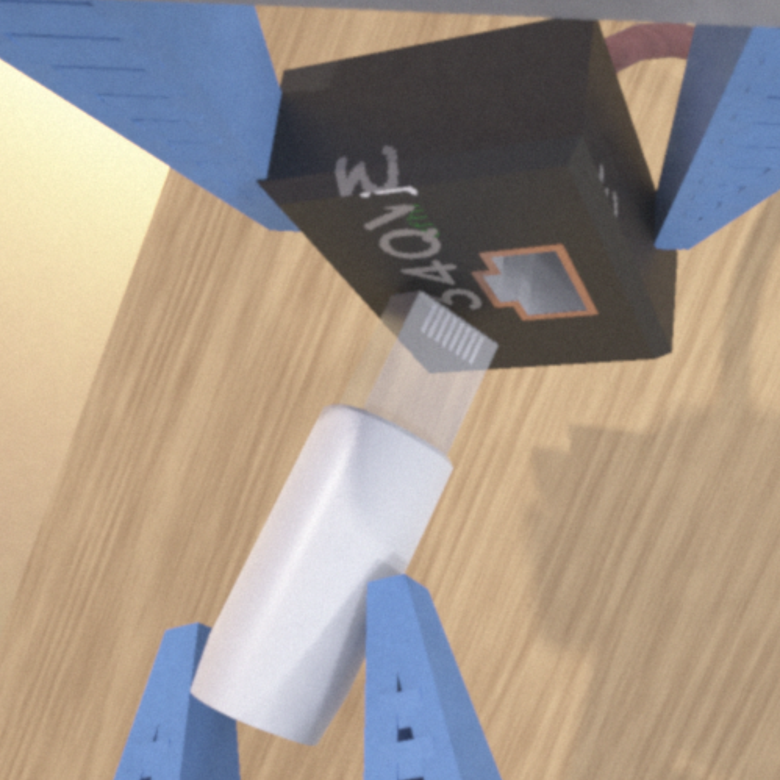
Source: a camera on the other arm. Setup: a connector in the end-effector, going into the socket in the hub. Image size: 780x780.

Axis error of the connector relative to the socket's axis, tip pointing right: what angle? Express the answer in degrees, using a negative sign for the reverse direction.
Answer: 17
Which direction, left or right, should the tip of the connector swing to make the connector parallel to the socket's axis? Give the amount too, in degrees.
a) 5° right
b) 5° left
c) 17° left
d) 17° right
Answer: c
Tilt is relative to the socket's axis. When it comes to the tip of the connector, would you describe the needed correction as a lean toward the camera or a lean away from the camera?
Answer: Away
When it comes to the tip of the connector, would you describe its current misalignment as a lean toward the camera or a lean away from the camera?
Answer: Toward
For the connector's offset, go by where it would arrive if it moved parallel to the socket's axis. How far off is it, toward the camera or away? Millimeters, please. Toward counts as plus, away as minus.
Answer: -6.9 mm
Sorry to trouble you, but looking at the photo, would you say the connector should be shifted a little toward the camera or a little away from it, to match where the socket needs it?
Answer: toward
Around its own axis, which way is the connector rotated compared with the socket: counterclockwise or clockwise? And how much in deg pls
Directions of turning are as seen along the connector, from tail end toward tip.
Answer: Counterclockwise, 31°
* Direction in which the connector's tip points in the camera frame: [0.40, -0.89, 0.21]
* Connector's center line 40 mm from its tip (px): (290, 643)
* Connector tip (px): (446, 318)
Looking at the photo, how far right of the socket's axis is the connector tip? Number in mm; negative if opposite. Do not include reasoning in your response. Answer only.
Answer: -10.0
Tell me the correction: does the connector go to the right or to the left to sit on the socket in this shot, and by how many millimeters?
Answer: To the right, 10.0 millimeters
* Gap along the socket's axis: 2.0 mm
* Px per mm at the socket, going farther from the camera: 4.8
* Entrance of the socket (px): (541, 284)
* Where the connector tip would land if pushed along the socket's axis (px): (448, 303)
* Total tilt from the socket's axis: 19°
